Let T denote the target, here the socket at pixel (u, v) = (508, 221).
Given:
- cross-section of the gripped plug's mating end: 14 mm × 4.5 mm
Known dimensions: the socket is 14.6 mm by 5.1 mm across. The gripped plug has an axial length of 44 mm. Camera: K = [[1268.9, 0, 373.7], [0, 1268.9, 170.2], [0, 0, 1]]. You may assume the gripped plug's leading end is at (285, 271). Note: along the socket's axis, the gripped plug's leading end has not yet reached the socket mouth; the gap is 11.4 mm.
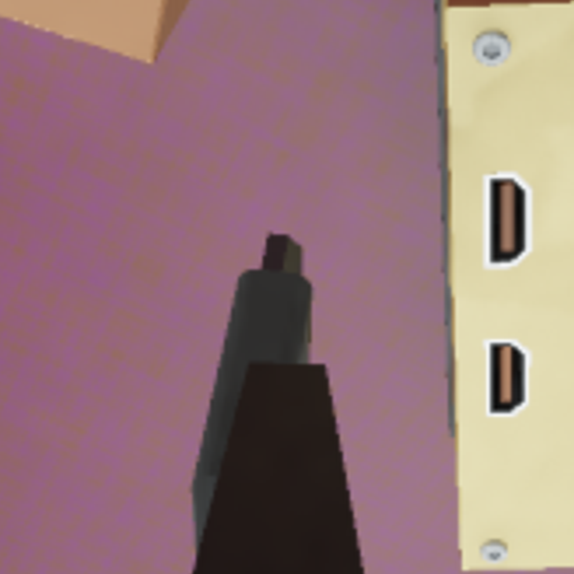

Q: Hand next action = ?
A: Swing the gripped plug's rear end 4.1° to the right and 7.6° toward the viewer, pivoting on its leading end. Roll it 7.2° anticlockwise, as seen from its rear end. Move the gripped plug 29.7 mm to the right. Then guide it straight in.

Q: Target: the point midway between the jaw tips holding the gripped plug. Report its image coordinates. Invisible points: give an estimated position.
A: (283, 469)

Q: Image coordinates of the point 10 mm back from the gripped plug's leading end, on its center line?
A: (274, 330)

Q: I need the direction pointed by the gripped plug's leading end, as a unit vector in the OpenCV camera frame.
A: [0.09, -0.67, 0.73]

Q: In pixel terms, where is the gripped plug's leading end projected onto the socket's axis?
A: (514, 274)

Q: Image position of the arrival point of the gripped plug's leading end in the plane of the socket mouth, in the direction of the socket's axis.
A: (291, 218)

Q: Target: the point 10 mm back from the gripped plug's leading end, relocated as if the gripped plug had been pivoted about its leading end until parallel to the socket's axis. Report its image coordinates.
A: (279, 323)
